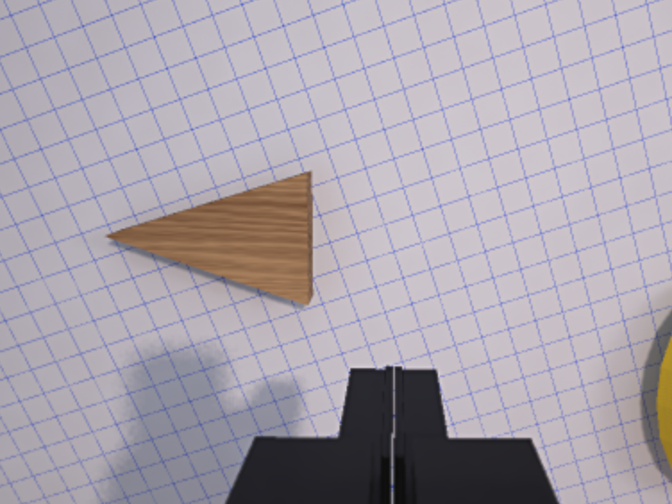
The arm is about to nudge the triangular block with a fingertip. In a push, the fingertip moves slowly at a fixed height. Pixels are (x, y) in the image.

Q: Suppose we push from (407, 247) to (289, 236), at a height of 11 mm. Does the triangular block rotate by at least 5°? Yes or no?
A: No

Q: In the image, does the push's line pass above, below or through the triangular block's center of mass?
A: Through it

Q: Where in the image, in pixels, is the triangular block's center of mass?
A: (244, 236)

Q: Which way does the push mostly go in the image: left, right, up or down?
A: left
